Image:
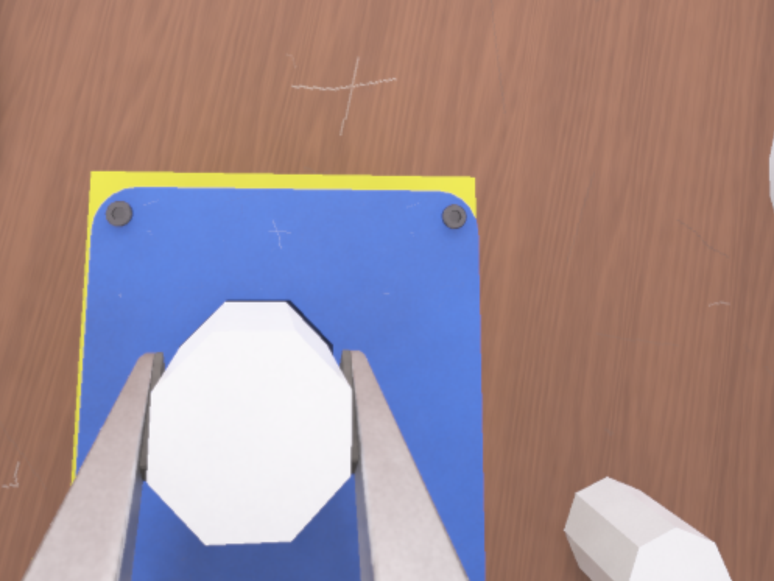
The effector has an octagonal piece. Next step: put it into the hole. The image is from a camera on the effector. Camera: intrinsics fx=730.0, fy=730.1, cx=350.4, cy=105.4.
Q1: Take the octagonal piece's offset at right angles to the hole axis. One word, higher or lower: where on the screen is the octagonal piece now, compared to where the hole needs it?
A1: higher
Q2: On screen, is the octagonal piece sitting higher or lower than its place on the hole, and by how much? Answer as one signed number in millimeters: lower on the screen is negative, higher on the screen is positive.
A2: +0.7 mm
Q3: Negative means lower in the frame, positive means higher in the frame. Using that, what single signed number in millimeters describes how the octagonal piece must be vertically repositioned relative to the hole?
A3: -0.7 mm
